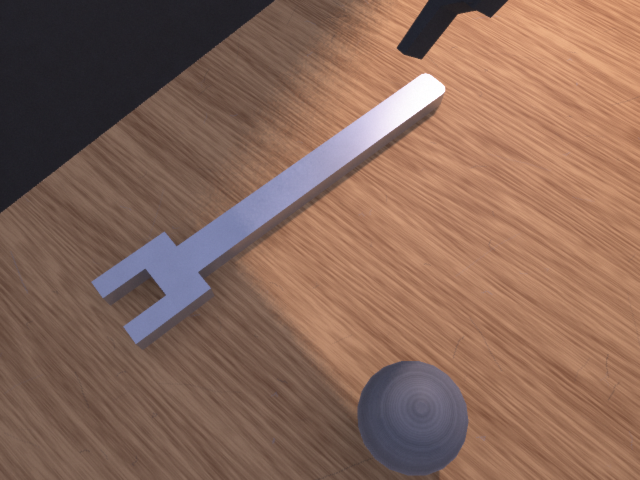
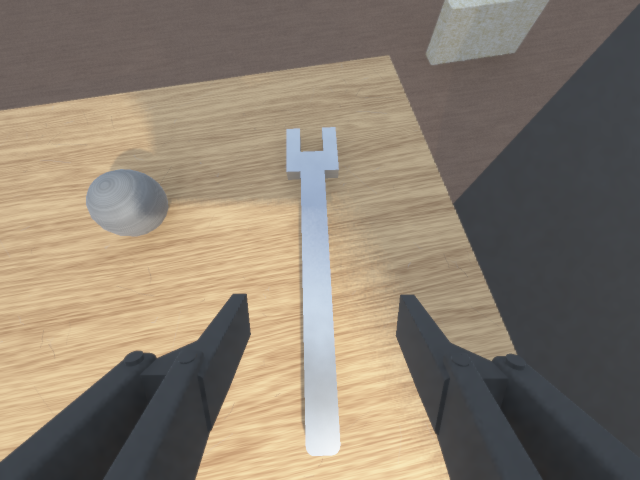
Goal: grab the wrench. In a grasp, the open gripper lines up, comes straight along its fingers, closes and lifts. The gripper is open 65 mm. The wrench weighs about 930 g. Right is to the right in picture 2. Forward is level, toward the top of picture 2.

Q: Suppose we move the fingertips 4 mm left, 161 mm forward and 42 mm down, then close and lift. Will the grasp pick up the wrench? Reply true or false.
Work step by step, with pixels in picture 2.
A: Open fingertips: [277, 113] and [358, 113]
Their height above the table: 80 mm
Way in: clear.
Between the pads: nothing. They close 76 mm short of it.
Answer: false

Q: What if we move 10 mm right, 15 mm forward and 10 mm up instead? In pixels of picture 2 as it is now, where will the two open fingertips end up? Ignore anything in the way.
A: [268, 274] and [422, 275]

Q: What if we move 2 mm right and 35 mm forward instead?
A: [260, 240] and [394, 241]

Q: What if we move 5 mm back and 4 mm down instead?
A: [250, 327] and [396, 328]

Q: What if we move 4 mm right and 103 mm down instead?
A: [287, 327] and [368, 328]
